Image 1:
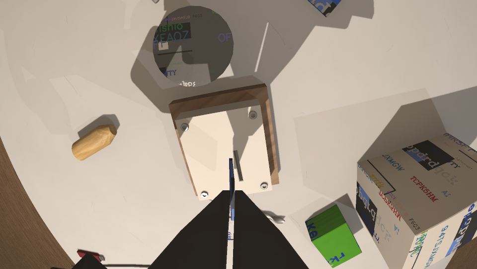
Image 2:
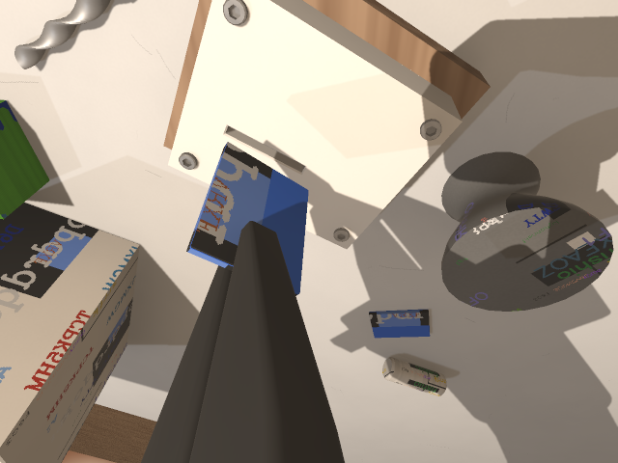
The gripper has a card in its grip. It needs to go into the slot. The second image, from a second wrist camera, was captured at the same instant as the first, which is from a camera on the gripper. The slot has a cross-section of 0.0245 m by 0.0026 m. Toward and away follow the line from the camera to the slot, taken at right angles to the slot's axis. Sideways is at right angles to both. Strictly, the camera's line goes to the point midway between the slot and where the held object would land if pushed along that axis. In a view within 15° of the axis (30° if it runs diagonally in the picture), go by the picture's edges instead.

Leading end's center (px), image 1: [230, 175]
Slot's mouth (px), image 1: [238, 166]
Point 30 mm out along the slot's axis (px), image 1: [238, 192]
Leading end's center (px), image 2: [268, 169]
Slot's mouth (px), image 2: [265, 150]
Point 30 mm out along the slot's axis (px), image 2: [237, 216]
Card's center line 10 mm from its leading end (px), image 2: [262, 196]
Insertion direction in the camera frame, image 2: [0.12, -0.67, 0.73]
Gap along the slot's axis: 14 mm
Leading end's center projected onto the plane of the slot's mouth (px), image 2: [279, 142]
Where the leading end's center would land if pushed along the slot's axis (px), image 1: [231, 164]
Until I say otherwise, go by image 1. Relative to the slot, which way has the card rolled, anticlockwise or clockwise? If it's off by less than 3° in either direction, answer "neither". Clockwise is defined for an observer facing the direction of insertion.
Clockwise
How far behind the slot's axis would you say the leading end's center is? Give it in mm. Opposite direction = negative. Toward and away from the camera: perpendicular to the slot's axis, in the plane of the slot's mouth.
-1
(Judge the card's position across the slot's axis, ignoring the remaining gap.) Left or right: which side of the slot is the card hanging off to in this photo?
left
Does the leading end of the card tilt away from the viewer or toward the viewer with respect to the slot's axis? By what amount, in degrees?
Away, 7.2°
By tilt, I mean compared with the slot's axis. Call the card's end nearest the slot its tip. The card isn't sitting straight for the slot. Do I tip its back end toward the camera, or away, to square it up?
Away
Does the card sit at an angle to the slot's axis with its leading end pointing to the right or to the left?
Left
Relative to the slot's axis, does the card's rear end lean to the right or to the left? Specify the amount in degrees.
Right, 2.8°
